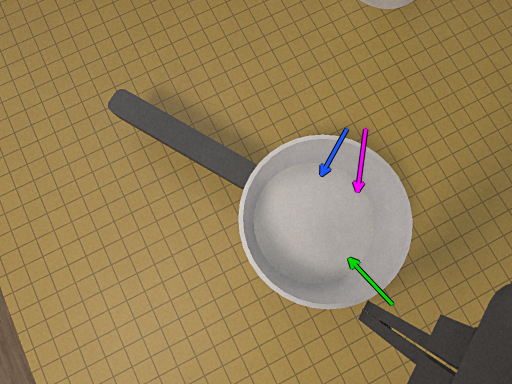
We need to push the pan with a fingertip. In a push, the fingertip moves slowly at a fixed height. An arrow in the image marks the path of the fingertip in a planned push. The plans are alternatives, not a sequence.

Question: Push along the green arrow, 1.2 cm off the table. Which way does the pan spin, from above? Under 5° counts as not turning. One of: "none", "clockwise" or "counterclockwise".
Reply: none

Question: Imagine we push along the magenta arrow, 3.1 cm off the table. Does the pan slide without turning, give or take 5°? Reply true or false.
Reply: false

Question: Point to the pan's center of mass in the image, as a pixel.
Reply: (306, 214)
